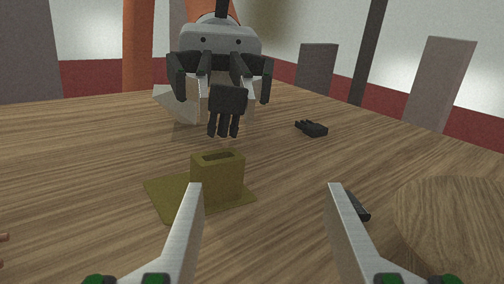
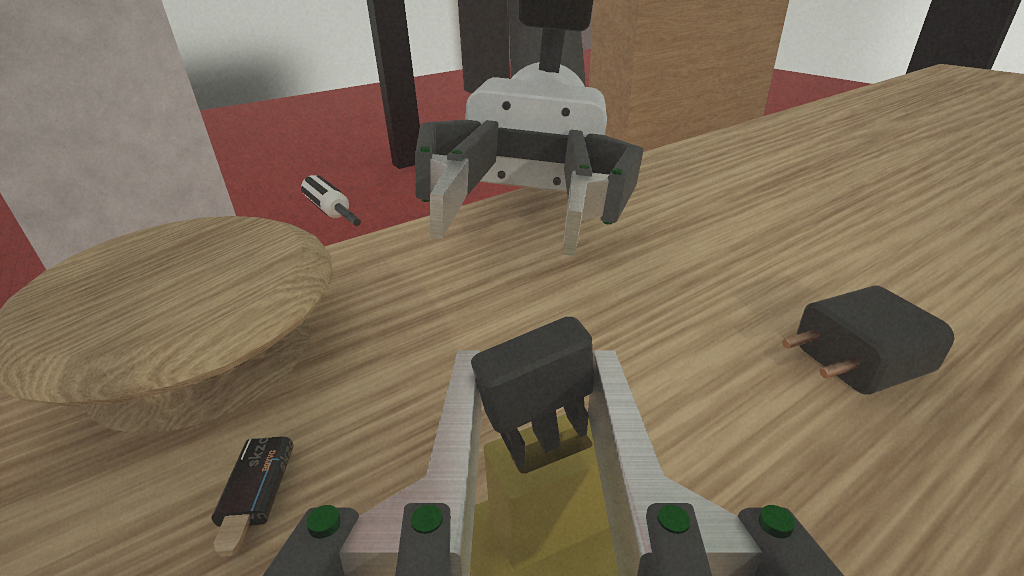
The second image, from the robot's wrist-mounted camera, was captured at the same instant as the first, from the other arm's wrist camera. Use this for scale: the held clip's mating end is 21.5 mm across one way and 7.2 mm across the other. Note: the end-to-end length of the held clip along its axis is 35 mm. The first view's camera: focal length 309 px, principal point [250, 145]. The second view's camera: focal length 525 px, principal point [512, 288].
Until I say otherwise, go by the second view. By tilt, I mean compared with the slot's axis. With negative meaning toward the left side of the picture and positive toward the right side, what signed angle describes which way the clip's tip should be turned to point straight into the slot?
-6°
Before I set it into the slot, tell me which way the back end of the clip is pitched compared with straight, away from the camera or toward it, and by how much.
Toward the camera by 8°
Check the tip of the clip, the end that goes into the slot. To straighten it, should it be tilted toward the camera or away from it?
Toward the camera
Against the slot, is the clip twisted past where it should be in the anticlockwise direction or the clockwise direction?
clockwise
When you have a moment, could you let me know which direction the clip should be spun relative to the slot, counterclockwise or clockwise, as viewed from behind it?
Counterclockwise
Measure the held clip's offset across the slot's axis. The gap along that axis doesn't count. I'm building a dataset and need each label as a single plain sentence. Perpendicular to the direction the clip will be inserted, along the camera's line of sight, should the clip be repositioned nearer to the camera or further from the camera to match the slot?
It should be repositioned further from the camera.
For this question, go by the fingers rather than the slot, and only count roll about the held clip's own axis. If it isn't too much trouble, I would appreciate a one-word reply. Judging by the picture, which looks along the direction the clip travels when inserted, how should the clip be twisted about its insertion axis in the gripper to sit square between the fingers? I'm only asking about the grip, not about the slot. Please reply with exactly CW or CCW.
CW
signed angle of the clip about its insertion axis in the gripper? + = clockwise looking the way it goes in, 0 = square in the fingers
-24°
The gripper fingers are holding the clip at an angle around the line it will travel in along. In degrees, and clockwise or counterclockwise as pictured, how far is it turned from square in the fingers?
24 degrees, counterclockwise
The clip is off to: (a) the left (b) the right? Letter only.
a
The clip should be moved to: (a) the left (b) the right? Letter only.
b
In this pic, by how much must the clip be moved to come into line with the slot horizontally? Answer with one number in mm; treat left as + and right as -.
-1 mm
